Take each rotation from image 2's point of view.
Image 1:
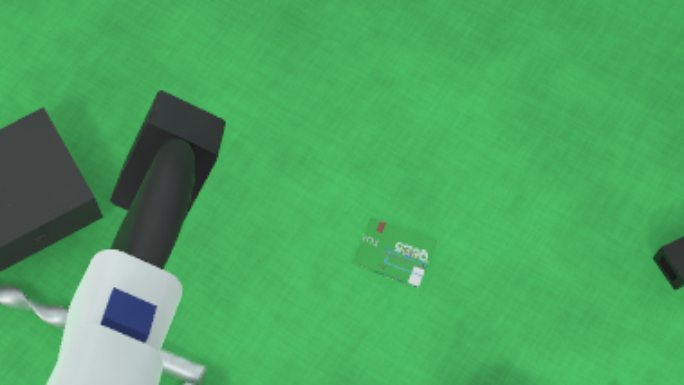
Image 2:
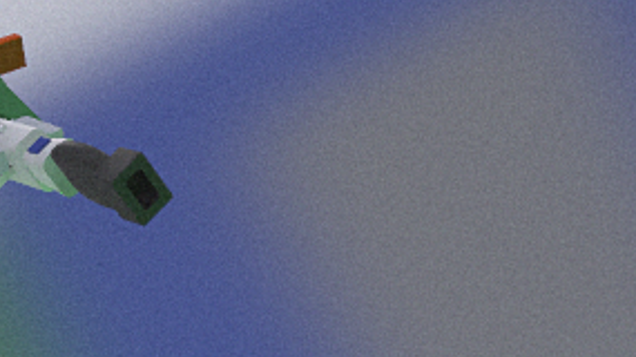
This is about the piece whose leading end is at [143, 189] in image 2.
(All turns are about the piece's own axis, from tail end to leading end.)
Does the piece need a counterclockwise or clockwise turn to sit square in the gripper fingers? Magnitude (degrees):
24.8° clockwise
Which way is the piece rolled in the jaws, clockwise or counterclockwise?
counterclockwise
